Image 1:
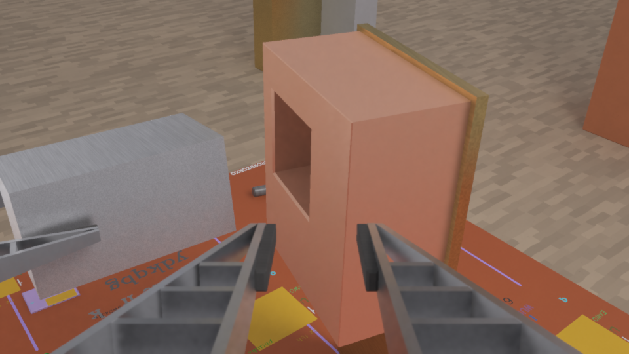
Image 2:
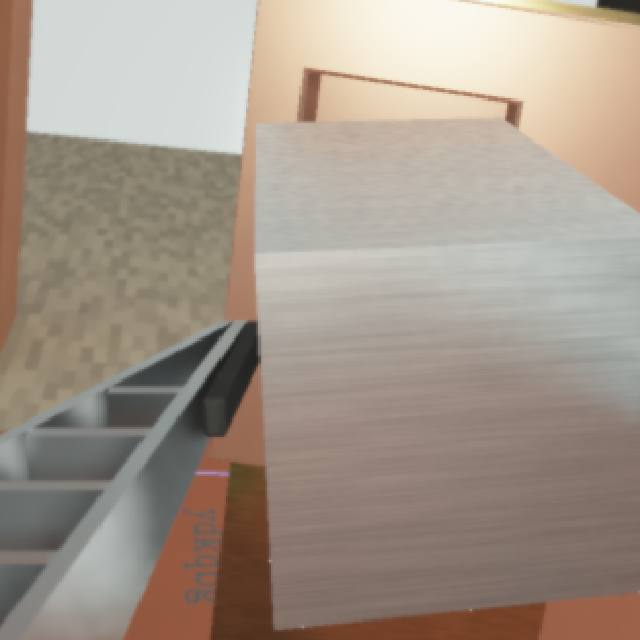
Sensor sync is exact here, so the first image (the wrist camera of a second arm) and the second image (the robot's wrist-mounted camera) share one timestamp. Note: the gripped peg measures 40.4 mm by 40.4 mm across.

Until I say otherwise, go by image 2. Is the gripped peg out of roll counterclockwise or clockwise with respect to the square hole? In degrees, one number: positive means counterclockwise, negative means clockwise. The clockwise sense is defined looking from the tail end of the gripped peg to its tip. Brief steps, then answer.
Across its tip, its midline runs from (262, 243) to (498, 233)
Matched to the square hole, that would run from (262, 225) to (496, 250)
So it's rolled about 9° counterclockwise
Answer: 9

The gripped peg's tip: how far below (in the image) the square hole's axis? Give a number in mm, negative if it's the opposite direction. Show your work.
Tip at (382, 238), square hole at (398, 192)
Gap along the axis ≈ 36.1 mm
Pushed straight in, it lands at (392, 195)
Its miss has a component of 3.5 px down in the image
Scale that way ≈ 4.8 px/mm
Offset = 3.5 / 4.8 = 0.7 mm
Answer: 0.7

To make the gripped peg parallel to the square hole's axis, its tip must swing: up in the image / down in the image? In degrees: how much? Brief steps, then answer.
Tip at (382, 238)
50 mm back along its center line: (428, 345)
If it were straight, that would be at (360, 335)
The difference has a component of 11.3 px down in the image
At about 7.65 px/mm, that's 11.3 / 7.65 = 1.5 mm
Its tail end leans asin(1.5 / 50) = 2° that way, so its tip points up in the image
Answer: Down, 2°

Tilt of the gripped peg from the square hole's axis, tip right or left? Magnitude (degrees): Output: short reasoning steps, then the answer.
Tip at (382, 238)
50 mm back along its center line: (428, 345)
If it were straight, that would be at (360, 335)
The difference has a component of 68.0 px right
At about 8.09 px/mm, that's 68.0 / 8.09 = 8.4 mm
Its tail end leans asin(8.4 / 50) = 10° that way, so its tip points left
Answer: Left, 10°
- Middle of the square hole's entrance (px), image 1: (289, 153)
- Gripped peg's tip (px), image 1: (208, 169)
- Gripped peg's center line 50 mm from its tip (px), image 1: (86, 205)
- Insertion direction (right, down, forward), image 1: [0.91, -0.19, 0.36]
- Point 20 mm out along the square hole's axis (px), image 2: (393, 213)
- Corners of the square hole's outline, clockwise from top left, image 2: (307, 72), (518, 105), (483, 304), (283, 275)
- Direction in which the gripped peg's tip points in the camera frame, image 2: [-0.17, -0.27, 0.95]
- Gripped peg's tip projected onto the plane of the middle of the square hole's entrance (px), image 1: (288, 154)
